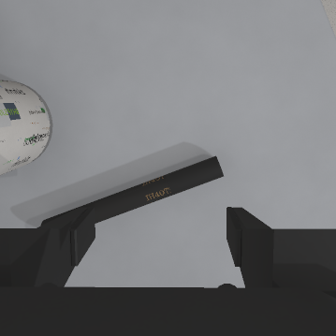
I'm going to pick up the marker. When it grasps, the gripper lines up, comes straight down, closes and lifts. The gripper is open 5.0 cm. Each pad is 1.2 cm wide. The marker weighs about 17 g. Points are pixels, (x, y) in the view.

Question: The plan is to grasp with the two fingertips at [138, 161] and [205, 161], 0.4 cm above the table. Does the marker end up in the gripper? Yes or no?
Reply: No
